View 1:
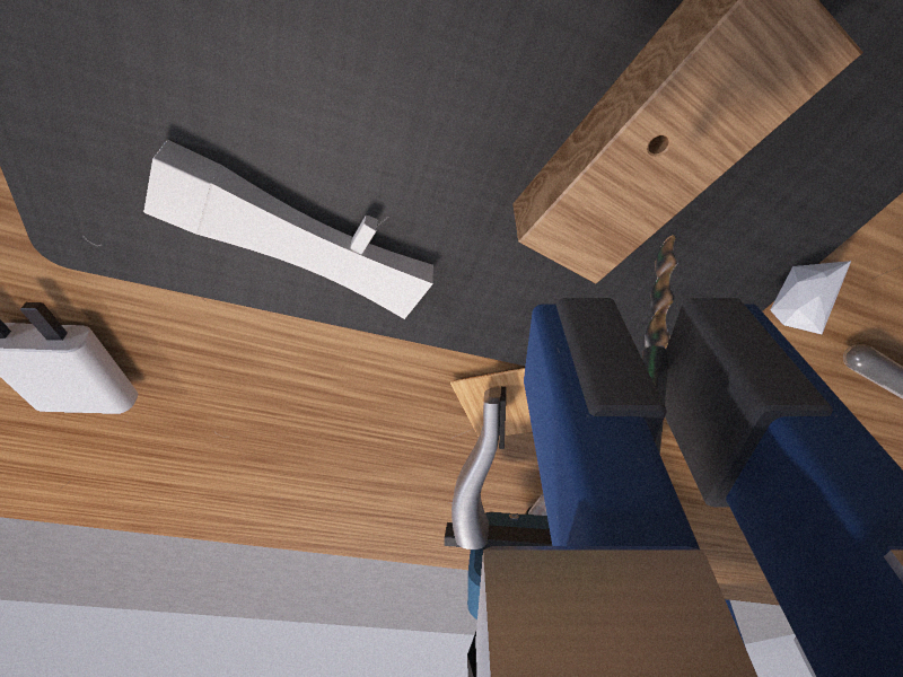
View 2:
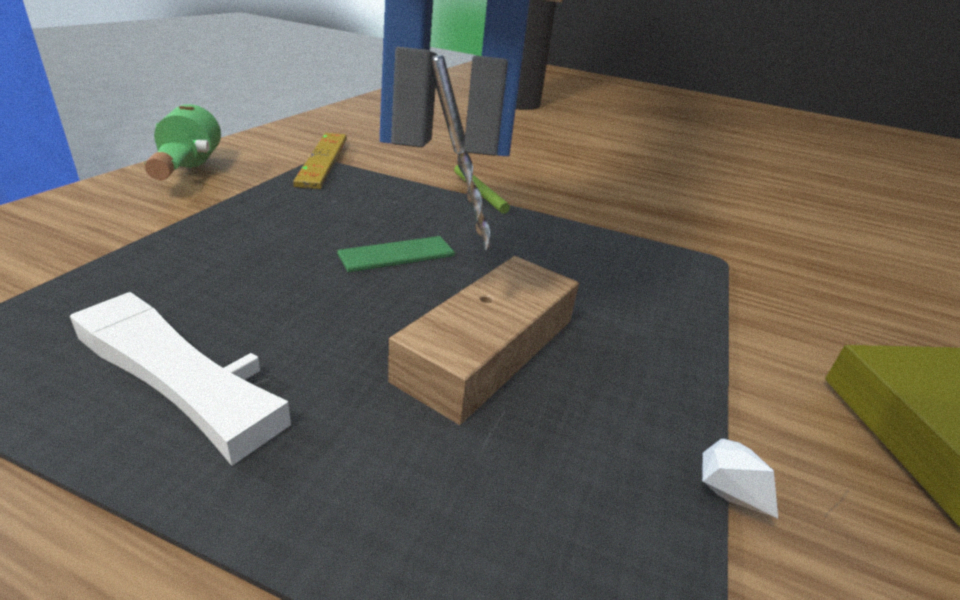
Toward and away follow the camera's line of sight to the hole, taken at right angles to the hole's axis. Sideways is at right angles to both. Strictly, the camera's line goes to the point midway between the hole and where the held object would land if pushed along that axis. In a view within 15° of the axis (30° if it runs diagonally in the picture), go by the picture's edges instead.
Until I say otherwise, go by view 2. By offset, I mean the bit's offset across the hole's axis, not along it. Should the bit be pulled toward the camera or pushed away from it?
pushed

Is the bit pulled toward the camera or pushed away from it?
pulled

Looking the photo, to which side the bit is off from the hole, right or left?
Left

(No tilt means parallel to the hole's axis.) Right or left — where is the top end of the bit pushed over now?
It is pushed over to the left.

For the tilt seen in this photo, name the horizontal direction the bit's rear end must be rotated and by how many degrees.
Right, 20°
